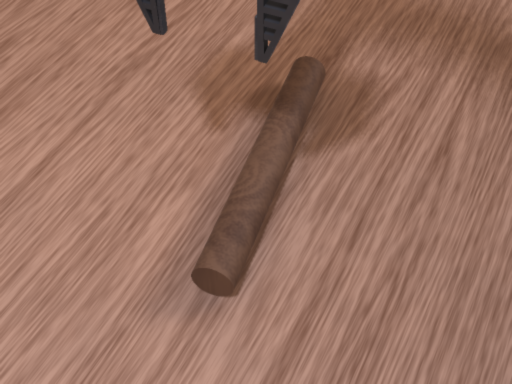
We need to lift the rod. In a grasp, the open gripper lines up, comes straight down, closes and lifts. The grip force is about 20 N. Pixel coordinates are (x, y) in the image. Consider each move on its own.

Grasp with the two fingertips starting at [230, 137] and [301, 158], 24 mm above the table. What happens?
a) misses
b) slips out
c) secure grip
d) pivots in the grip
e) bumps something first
b

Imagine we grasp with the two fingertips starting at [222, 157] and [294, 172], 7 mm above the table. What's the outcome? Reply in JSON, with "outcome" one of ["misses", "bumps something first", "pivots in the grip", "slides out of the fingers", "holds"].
{"outcome": "holds"}

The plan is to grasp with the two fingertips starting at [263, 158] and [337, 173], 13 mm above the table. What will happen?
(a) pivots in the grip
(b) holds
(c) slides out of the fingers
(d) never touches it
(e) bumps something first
e

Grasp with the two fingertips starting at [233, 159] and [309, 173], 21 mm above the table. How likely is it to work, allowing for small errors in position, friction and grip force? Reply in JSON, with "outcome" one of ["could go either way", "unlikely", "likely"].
{"outcome": "could go either way"}

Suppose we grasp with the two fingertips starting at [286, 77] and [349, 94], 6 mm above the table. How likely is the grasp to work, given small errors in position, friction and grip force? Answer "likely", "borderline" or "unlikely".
likely

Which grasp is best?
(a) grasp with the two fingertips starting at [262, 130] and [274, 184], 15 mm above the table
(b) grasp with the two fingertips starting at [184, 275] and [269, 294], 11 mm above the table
(b)

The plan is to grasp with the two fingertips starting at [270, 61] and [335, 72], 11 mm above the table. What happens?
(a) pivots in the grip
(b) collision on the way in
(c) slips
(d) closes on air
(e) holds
d
